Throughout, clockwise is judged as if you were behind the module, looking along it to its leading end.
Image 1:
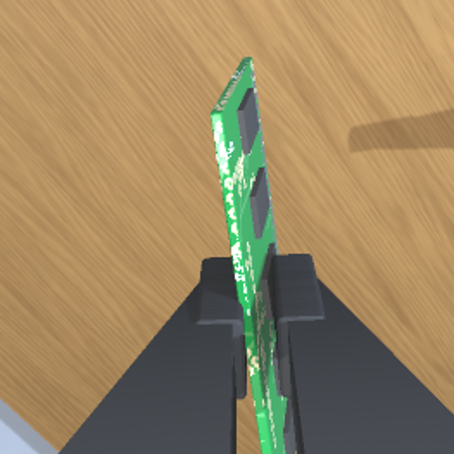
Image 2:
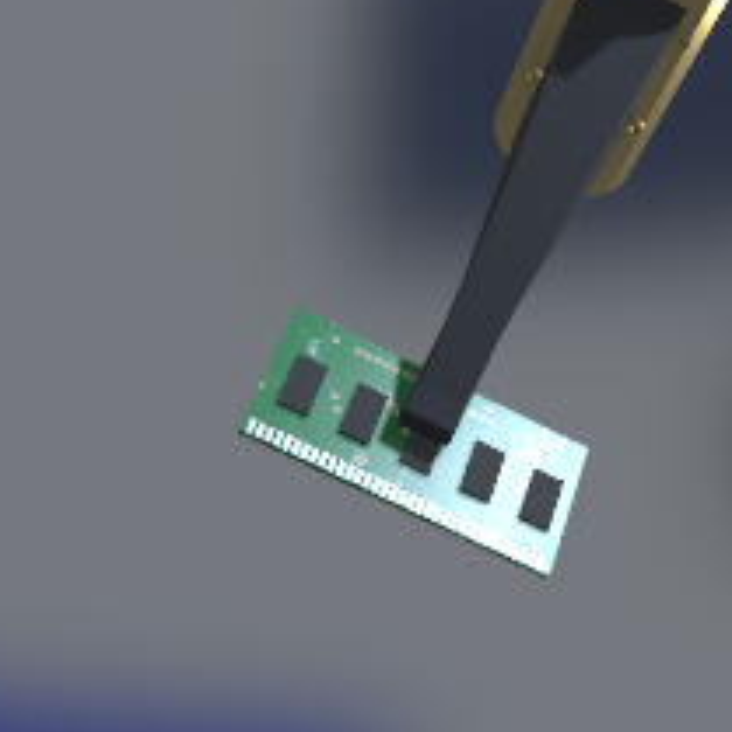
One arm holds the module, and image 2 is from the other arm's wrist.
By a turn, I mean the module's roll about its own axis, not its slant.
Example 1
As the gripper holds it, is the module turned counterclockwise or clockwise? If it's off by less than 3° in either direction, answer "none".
counterclockwise
